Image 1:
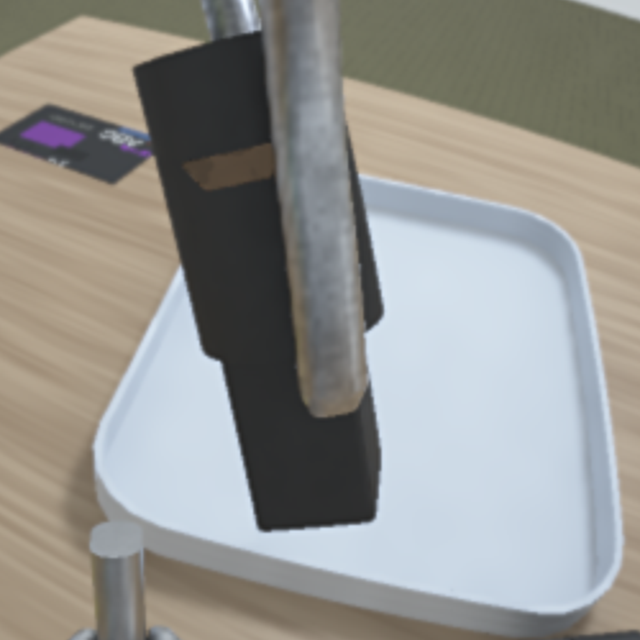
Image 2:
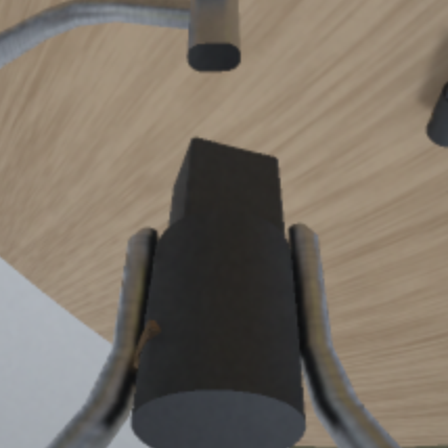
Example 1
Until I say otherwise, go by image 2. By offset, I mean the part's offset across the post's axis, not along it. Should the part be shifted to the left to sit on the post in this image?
Yes
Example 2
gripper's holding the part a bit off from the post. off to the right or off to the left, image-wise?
to the right
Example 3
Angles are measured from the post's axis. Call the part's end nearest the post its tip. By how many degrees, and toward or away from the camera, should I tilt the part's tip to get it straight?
11 degrees, toward the camera.
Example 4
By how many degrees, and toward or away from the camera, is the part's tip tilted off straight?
11 degrees, away from the camera.
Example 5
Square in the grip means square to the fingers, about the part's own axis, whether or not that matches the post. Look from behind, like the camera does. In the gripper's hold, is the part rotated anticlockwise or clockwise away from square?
It's rotated clockwise by 20 degrees.
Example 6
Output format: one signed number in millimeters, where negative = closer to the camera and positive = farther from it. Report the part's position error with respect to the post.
19.2
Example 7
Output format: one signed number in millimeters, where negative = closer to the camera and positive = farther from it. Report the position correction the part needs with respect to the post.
-19.2
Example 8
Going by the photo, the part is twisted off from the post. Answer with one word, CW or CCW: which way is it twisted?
CW
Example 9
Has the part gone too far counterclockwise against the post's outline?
No
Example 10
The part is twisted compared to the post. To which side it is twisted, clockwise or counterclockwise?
Clockwise
